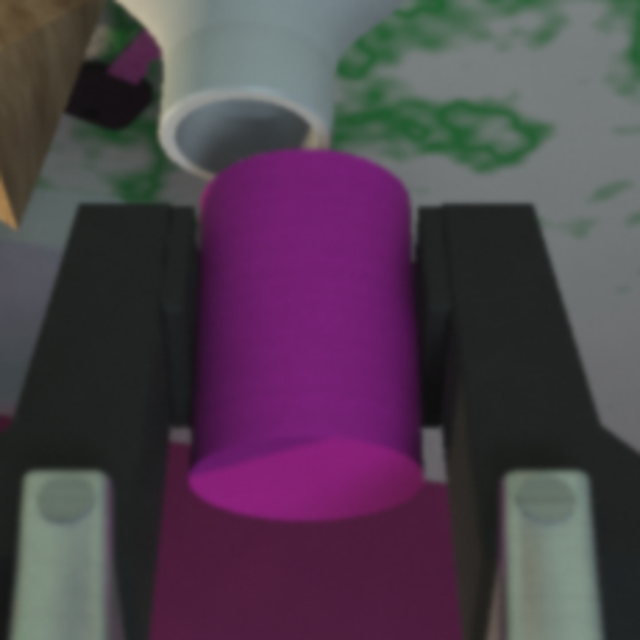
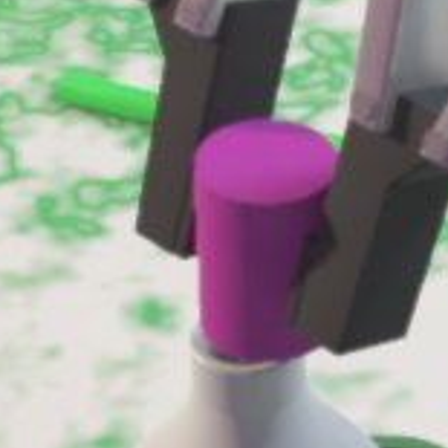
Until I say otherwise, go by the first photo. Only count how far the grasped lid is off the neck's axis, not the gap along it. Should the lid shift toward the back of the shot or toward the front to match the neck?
Toward the front
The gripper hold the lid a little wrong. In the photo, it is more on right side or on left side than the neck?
Right side
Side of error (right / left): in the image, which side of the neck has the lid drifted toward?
Right
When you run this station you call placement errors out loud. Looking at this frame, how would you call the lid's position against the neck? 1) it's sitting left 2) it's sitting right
2
